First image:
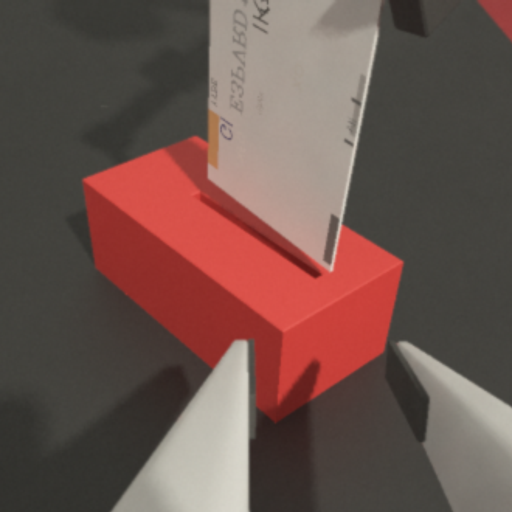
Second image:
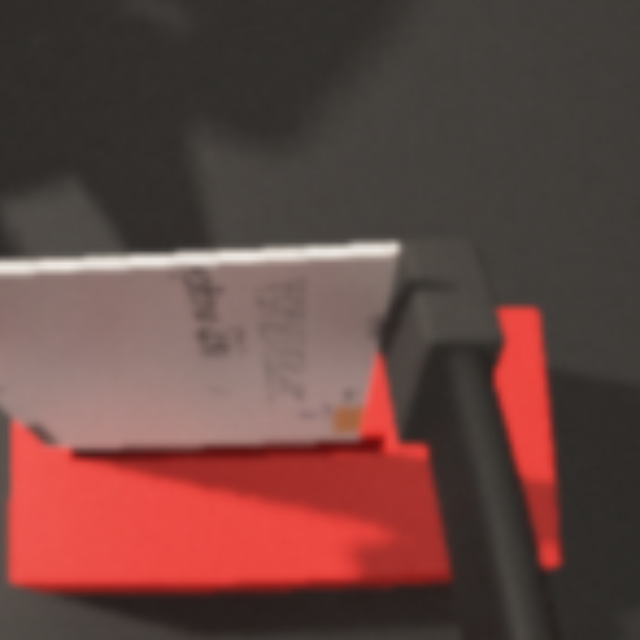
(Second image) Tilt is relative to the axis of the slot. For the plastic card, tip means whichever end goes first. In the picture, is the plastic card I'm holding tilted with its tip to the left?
No
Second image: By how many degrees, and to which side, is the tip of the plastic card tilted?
5° to the right
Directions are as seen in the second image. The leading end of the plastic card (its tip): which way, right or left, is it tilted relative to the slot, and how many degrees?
Right, 5°
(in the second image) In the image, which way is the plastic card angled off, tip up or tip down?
Tip down
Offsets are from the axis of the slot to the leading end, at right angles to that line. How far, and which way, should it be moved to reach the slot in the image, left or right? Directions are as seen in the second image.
5.4 mm right
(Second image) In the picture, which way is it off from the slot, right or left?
left
